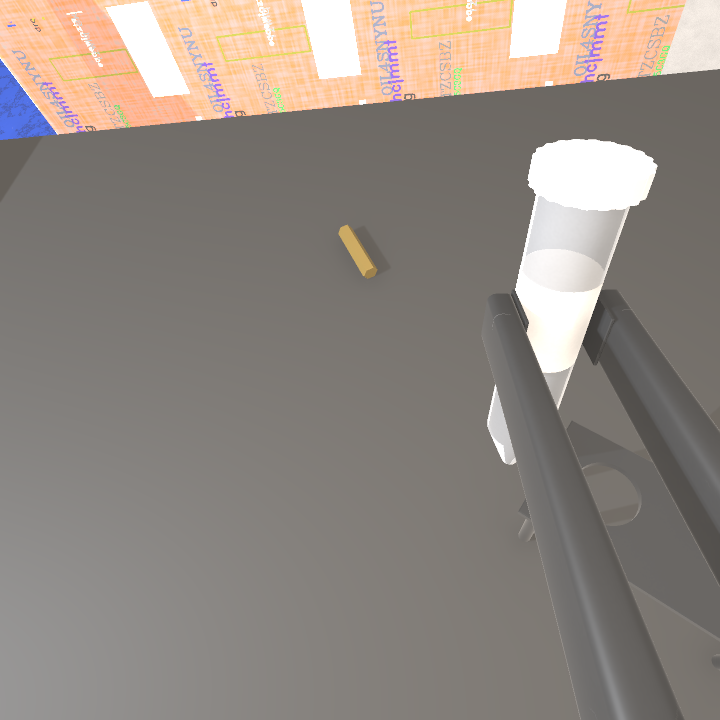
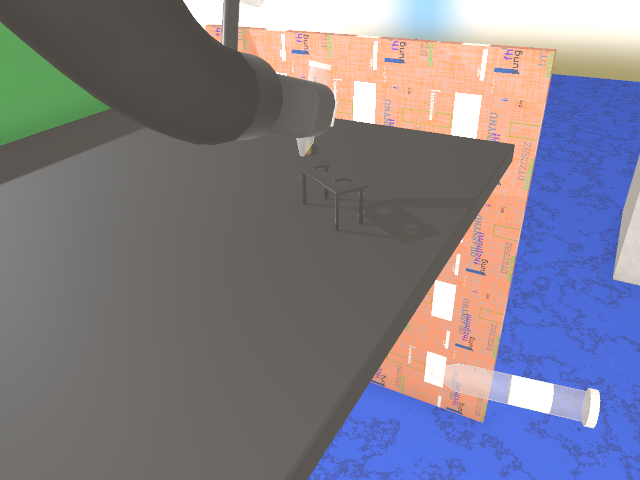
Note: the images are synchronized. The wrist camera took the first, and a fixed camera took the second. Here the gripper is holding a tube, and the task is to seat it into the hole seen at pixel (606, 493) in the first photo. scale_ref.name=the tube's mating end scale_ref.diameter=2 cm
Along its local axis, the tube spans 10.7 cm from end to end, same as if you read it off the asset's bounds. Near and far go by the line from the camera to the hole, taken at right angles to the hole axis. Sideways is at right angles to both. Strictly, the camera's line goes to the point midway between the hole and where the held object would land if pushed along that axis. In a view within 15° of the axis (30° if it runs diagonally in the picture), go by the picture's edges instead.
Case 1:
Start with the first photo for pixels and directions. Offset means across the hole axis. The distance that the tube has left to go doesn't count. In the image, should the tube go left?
No
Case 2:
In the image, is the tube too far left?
Yes
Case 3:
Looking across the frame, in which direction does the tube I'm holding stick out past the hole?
To the left.
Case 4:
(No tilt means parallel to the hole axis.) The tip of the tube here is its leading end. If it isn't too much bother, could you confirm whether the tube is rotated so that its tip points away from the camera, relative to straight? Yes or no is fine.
No
